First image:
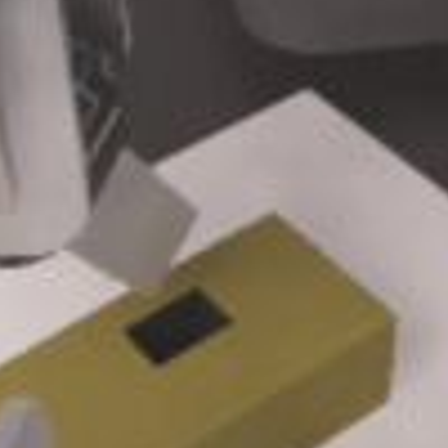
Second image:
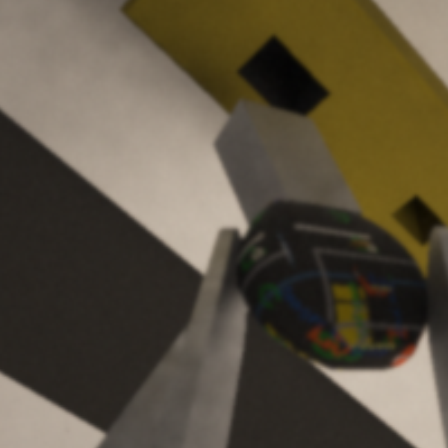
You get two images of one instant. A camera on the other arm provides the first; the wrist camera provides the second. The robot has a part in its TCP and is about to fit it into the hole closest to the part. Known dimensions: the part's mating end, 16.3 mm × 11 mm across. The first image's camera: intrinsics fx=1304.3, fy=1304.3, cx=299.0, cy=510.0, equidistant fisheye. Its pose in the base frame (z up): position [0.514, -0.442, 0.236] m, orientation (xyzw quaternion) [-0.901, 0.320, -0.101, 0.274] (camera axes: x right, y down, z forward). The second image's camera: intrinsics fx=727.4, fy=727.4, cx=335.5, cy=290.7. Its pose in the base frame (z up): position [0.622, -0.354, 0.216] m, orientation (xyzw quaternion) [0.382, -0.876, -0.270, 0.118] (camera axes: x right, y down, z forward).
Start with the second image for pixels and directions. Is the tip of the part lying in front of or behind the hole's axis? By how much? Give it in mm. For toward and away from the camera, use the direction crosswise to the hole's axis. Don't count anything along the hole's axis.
behind, 4.1 mm

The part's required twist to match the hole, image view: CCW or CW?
CW

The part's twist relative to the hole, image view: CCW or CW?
CCW

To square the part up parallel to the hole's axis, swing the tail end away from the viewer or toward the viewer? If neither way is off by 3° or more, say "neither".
toward

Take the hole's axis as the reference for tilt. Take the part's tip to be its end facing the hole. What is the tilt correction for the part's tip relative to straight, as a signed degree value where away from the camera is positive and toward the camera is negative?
+17°

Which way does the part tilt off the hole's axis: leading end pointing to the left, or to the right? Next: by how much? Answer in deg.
left, 27°

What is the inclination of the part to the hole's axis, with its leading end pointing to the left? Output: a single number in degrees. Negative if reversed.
27
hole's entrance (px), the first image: [177, 326]
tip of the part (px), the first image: [153, 244]
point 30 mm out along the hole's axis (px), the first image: [165, 198]
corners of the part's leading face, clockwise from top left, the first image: [153, 194], [199, 214], [153, 296], [108, 274]
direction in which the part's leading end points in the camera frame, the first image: [0.38, 0.19, 0.91]
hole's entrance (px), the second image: [283, 83]
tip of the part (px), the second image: [262, 129]
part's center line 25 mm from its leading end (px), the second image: [309, 226]
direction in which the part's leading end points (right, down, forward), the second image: [-0.38, -0.78, 0.50]
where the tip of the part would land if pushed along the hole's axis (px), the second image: [268, 99]
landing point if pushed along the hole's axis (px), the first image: [160, 311]
